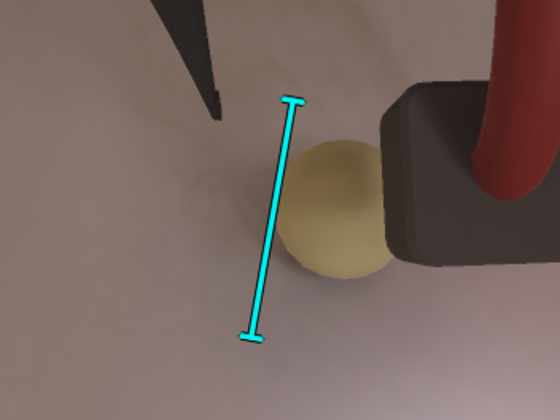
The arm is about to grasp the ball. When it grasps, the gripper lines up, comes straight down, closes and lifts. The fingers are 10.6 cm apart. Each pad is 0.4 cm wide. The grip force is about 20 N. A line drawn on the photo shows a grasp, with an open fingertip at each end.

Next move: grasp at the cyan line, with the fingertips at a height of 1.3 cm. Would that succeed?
No.
